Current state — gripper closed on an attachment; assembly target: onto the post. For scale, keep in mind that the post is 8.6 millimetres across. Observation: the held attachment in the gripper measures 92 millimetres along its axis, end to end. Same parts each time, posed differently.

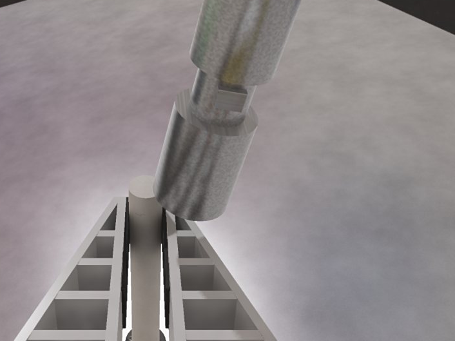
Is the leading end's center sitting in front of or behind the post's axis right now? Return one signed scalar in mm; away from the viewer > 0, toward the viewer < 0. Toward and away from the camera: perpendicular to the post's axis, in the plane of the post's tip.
-5.6
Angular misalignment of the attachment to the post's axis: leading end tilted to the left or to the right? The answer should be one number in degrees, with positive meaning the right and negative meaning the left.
-11
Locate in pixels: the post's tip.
x=145, y=186
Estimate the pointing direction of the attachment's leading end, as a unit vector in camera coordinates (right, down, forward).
[-0.19, 0.82, 0.54]
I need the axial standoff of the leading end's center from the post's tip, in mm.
3.0

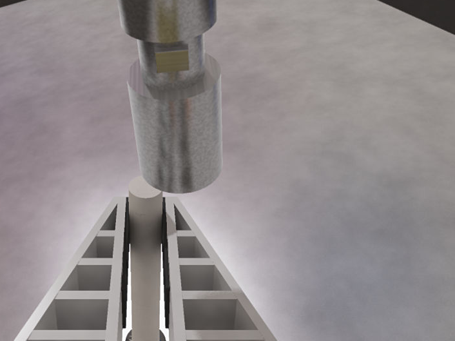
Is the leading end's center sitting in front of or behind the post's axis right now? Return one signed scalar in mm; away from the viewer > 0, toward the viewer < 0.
-9.2
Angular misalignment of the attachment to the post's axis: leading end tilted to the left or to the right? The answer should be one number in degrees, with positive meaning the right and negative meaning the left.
6
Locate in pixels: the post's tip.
x=145, y=186
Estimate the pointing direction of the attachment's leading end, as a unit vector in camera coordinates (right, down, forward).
[0.10, 0.79, 0.60]
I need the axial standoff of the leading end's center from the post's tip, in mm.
14.5

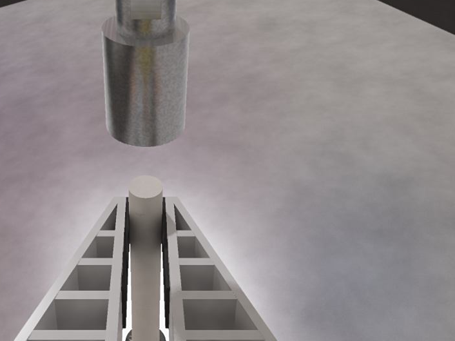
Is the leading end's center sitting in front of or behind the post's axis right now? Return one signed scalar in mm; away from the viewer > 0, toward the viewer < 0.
-0.1
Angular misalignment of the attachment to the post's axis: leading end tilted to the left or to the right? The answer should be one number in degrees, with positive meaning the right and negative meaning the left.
0
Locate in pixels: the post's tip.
x=145, y=186
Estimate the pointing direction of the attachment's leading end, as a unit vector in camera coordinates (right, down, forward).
[0.00, 0.84, 0.54]
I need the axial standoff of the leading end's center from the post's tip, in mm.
18.7

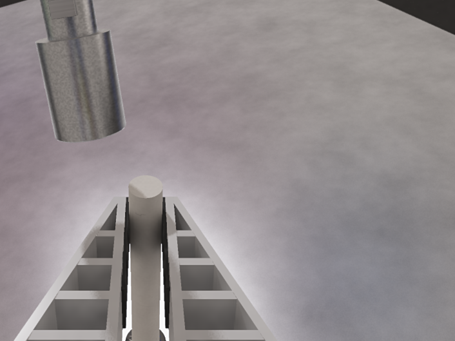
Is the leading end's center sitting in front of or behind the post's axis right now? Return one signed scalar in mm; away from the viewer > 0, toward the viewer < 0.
9.4
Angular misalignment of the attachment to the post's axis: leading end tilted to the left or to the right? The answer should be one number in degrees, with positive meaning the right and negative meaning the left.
8
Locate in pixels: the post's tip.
x=145, y=186
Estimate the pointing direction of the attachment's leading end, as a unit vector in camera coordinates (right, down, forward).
[0.15, 0.96, 0.25]
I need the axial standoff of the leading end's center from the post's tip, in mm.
11.0

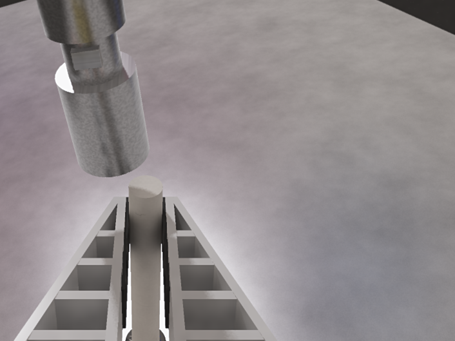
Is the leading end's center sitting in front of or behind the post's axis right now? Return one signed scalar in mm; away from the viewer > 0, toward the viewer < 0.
4.4
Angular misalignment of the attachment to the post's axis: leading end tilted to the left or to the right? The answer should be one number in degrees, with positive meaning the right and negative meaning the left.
8
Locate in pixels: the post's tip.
x=145, y=186
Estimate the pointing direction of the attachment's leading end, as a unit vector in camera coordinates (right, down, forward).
[0.13, 0.80, 0.58]
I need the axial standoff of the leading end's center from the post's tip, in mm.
7.3
